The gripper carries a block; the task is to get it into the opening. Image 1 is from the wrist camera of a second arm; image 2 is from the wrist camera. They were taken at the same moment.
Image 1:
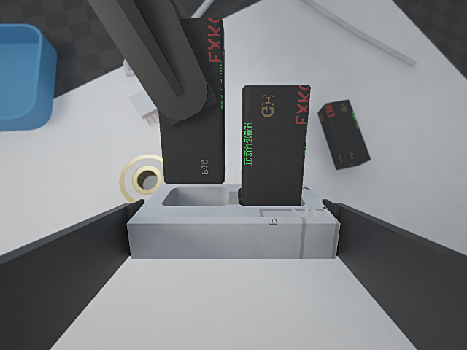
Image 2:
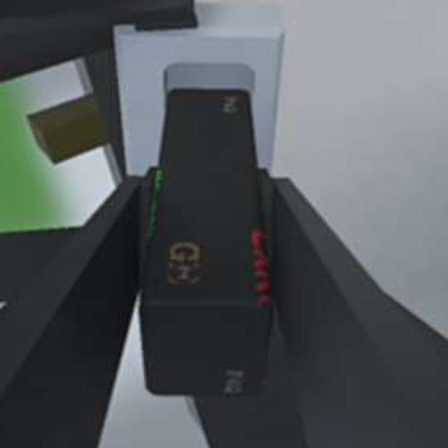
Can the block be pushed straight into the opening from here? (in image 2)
Yes. It's lined up and straight, so push it straight in.
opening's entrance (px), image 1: (197,195)
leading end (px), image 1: (197,177)
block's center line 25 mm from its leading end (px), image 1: (194,121)
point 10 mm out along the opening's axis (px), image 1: (197,175)
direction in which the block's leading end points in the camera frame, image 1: [0.00, 0.96, 0.28]
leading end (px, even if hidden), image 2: (208,130)
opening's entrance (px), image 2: (208,110)
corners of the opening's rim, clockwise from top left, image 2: (162,62), (256,63), (250,154), (165,153)
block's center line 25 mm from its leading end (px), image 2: (207,197)
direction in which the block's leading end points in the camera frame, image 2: [-0.01, -0.55, 0.84]
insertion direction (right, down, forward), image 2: [-0.01, -0.55, 0.84]
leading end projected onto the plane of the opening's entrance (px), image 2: (208,110)
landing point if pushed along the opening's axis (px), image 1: (197,195)

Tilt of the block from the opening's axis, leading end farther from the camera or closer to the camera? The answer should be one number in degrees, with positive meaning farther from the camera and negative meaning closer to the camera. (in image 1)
0
